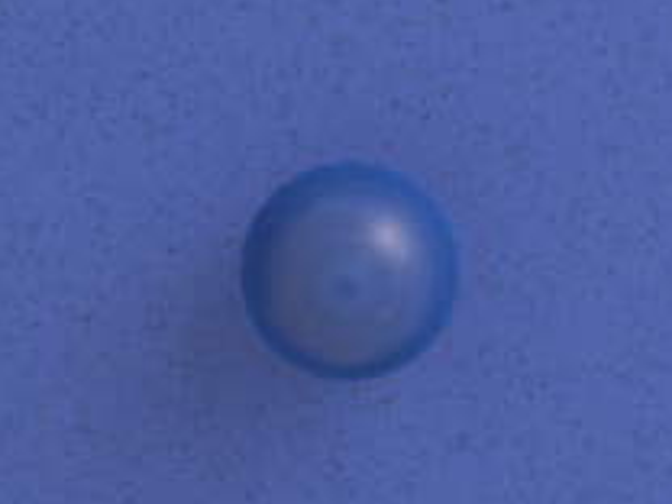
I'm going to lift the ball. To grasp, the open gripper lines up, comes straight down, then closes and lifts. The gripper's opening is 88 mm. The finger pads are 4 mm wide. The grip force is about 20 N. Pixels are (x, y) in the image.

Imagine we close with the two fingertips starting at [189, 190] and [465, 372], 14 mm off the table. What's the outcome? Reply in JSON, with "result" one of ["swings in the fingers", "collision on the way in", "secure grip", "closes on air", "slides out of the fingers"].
{"result": "secure grip"}
